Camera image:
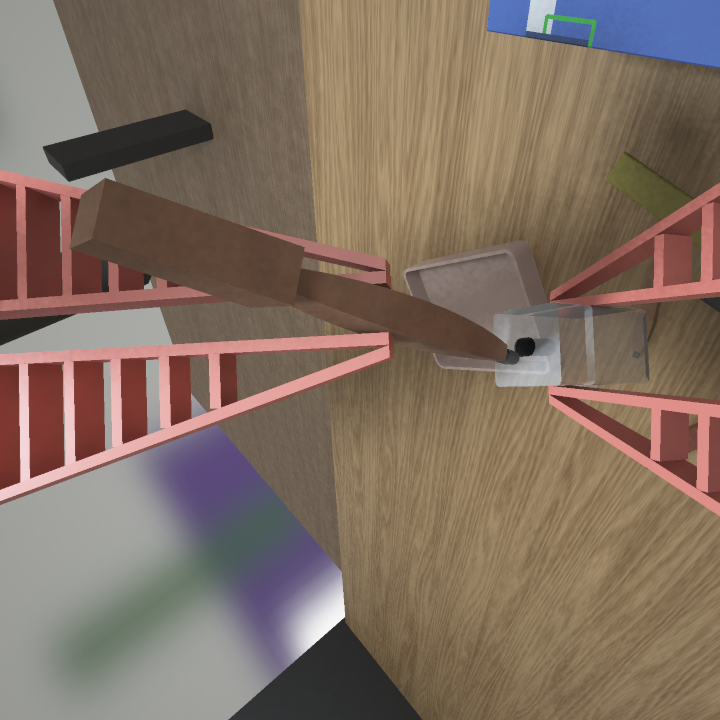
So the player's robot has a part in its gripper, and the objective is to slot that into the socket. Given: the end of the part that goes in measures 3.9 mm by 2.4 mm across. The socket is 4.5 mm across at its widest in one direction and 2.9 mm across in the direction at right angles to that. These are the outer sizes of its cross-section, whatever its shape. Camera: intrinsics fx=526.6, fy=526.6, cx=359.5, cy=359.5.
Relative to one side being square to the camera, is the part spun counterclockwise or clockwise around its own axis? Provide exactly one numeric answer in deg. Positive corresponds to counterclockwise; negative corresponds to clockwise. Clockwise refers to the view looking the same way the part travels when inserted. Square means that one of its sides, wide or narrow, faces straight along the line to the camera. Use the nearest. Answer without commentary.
+13
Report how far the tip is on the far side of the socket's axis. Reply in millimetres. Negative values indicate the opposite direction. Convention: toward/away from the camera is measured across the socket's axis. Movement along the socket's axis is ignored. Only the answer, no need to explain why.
+2.8
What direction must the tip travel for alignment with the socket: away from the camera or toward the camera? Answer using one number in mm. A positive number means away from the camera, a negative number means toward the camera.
-2.8
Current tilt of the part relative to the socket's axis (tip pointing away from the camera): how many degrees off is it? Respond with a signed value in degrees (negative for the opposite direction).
+14
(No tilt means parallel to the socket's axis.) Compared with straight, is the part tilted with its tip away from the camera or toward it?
It's tilted with its tip away from the camera.
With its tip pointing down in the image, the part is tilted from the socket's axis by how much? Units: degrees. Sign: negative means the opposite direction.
+10
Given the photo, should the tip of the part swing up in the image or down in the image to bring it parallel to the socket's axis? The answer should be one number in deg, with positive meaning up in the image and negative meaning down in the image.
+10
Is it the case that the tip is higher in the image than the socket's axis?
no
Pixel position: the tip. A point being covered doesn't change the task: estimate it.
[510, 358]
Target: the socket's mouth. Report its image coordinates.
[524, 347]
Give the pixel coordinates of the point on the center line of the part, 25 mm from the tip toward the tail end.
[414, 325]
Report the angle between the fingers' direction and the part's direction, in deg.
55
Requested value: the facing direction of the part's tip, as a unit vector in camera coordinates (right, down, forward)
[0.73, 0.18, 0.66]
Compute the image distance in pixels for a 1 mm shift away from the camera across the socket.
4.4
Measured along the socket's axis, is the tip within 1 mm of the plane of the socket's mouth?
yes
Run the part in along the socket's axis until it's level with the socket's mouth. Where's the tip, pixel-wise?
[512, 358]
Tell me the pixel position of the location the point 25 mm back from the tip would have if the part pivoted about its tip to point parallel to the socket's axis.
[386, 356]
